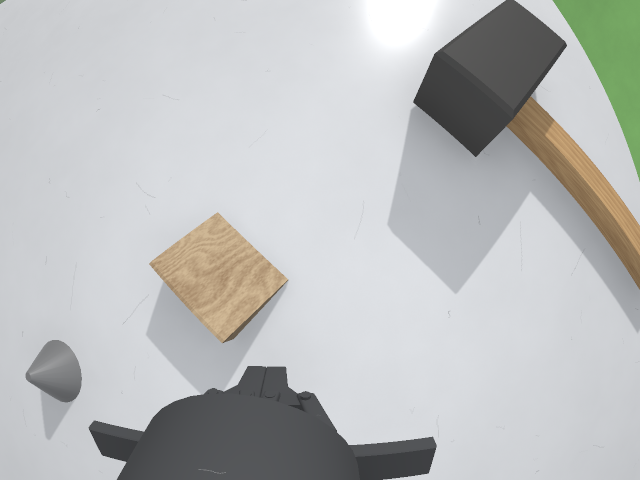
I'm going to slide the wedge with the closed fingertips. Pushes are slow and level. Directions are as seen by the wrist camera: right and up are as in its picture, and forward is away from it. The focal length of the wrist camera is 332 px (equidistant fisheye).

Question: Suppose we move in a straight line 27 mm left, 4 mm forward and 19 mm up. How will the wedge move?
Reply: It slides, and turns clockwise by about 15° (seen from above).

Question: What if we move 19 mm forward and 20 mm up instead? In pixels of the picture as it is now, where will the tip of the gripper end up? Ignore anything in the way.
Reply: (271, 331)
